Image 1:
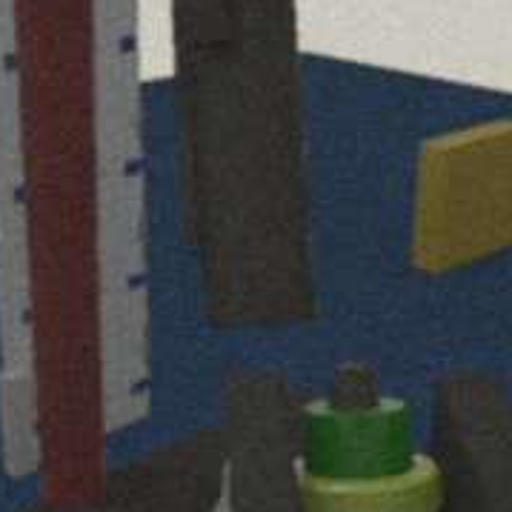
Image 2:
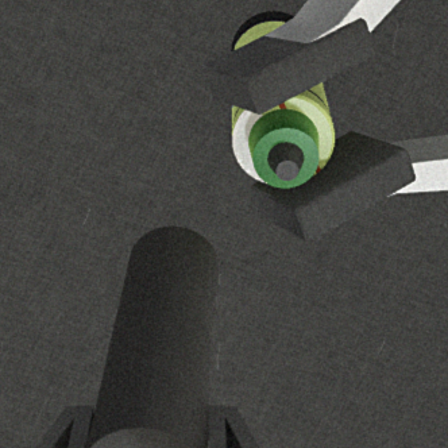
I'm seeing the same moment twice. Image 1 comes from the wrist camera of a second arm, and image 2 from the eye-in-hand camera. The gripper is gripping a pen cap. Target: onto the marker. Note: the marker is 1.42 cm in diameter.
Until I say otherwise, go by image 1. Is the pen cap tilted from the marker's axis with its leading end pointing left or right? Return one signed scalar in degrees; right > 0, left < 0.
-1

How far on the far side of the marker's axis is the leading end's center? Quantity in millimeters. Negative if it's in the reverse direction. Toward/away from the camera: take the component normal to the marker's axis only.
25.4

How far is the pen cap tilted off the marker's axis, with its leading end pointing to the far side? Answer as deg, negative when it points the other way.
-1

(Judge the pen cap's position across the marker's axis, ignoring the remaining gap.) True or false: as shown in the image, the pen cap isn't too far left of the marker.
False
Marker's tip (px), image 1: [351, 365]
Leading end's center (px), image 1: [260, 322]
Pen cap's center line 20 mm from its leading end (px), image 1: [252, 193]
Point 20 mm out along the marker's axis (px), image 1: [339, 211]
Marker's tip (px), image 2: [287, 170]
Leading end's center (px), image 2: [174, 264]
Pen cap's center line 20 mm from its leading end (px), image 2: [165, 325]
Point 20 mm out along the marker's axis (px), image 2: [293, 224]
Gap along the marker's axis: 3.9 mm
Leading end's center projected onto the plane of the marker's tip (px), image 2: [175, 253]
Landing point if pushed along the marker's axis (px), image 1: [262, 347]
